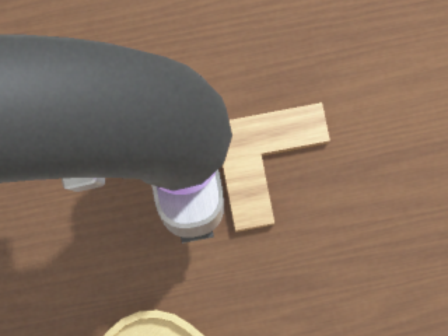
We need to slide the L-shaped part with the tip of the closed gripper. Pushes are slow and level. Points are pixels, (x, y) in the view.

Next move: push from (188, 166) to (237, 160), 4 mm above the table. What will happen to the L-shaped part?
It slides along with almost no turn.

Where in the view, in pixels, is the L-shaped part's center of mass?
(262, 156)

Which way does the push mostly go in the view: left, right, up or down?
right
